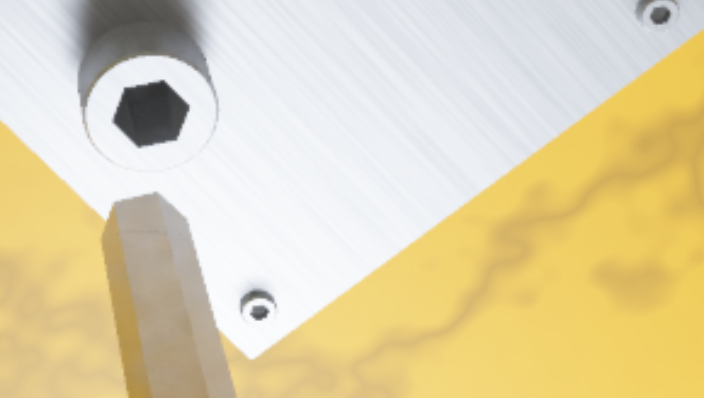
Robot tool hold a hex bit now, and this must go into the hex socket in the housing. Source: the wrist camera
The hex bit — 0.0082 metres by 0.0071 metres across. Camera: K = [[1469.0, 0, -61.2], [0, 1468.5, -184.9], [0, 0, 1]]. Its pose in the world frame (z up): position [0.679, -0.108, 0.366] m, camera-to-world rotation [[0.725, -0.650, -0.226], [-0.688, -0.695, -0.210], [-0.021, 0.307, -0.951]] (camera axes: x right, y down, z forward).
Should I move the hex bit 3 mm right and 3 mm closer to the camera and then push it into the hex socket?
No. That move goes the wrong way. Shift the hex bit 3 mm right and 3 mm farther from the camera. Then push it straight in.
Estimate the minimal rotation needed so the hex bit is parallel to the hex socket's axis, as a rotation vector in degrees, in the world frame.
[-1, -1, 0]
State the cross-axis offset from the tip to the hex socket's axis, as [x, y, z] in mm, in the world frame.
[1.0, -4.3, 0.0]
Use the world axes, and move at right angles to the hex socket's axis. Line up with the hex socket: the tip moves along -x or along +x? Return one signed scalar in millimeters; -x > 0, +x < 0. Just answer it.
-1
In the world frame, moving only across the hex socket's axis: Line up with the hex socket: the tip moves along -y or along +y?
-y
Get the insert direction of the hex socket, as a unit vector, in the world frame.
[0.00, 0.00, -1.00]
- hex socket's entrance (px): [150, 114]
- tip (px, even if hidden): [143, 225]
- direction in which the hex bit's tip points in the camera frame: [0.00, -0.31, 0.95]
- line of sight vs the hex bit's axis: 34°
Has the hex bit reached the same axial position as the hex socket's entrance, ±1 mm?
no
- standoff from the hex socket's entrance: 25 mm
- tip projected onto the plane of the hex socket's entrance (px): [117, 93]
